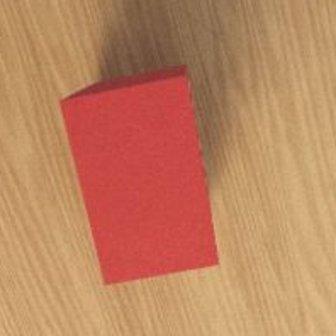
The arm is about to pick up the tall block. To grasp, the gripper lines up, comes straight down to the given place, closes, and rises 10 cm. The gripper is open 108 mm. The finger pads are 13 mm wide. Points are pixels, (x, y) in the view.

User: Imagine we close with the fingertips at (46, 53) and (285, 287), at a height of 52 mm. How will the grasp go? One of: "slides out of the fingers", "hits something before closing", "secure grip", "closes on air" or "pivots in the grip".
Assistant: secure grip
